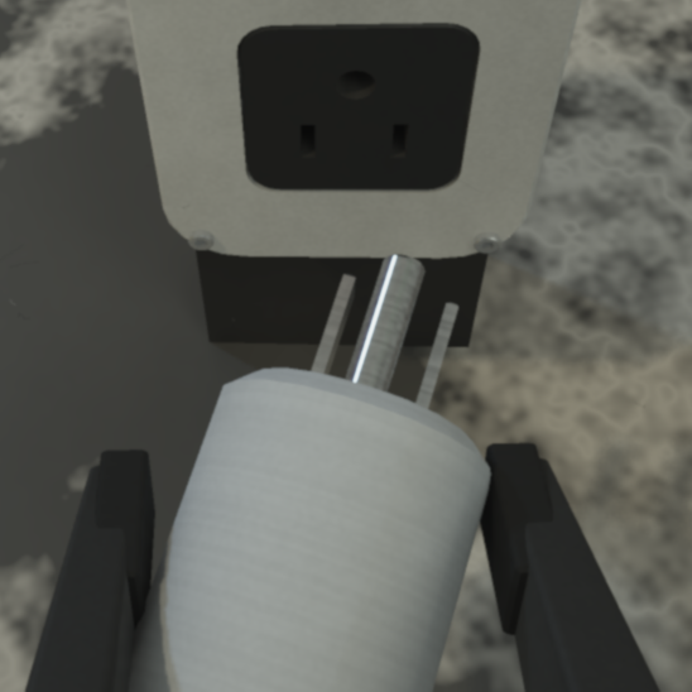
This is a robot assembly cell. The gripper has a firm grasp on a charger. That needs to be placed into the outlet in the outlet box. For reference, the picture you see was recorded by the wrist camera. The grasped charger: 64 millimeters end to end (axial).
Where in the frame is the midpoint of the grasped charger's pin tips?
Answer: [402, 281]
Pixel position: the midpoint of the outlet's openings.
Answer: [354, 115]
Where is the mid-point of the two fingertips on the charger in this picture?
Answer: [315, 478]
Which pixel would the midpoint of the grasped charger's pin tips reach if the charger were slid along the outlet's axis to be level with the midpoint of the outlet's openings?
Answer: [397, 97]
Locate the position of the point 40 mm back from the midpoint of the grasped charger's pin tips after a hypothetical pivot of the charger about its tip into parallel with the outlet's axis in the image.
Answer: [410, 609]
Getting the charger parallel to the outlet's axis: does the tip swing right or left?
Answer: left
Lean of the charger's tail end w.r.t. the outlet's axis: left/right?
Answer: left
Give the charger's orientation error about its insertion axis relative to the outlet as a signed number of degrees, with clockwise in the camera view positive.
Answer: 2°
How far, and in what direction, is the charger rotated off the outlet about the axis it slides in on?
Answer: 2 degrees clockwise
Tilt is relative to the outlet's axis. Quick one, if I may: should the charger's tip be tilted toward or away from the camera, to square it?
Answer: Away
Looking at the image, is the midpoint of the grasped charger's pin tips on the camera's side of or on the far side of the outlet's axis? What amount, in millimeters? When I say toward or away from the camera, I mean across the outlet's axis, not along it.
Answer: camera's side, 3.3 mm
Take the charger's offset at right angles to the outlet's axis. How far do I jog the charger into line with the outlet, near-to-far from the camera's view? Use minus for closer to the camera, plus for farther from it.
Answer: +3.3 mm
